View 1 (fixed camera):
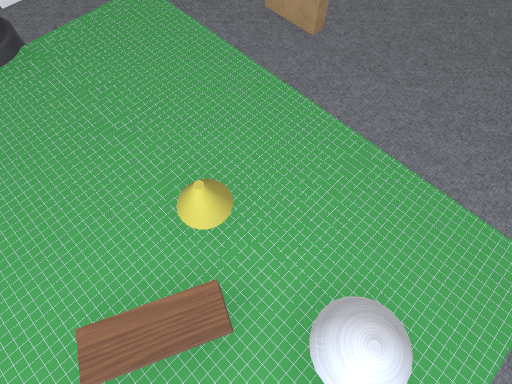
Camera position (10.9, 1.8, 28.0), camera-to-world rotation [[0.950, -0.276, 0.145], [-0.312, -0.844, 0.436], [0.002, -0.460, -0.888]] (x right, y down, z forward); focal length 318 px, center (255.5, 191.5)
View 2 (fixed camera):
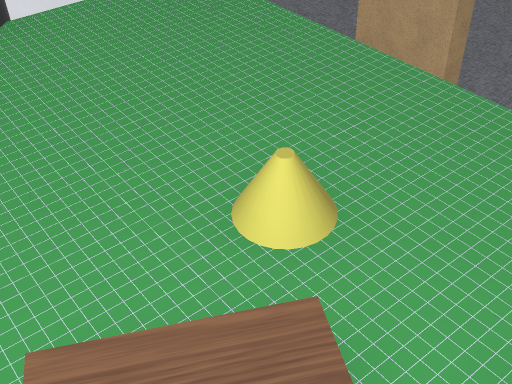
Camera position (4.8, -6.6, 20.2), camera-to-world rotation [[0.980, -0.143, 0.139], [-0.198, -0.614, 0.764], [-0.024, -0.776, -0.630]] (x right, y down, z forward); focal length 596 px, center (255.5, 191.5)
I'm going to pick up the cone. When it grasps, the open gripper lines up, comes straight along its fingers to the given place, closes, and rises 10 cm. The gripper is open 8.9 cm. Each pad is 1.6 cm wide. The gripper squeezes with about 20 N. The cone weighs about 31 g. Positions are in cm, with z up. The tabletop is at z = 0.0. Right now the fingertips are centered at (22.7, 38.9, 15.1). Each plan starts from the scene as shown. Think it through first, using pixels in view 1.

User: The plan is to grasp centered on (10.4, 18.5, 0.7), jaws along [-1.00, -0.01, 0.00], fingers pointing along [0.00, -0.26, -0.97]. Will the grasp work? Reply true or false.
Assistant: Open fingertips: (153, 190) and (240, 165)
Their height above the table: 0.7 cm
Way in: clear.
The fingers overlap it by 0.4 cm from their tips.
They only catch its edge, so the first finger pushes it aside.
Answer: false

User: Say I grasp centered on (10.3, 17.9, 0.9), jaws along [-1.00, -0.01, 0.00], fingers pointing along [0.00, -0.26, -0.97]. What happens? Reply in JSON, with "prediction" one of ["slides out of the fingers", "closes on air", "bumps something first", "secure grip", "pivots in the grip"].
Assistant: Open fingertips: (152, 195) and (241, 169)
Their height above the table: 0.9 cm
Way in: clear.
The fingers overlap it by 1.0 cm from their tips.
They meet a corner or a slope.
That's too steep for friction to hold.
Answer: {"prediction": "slides out of the fingers"}
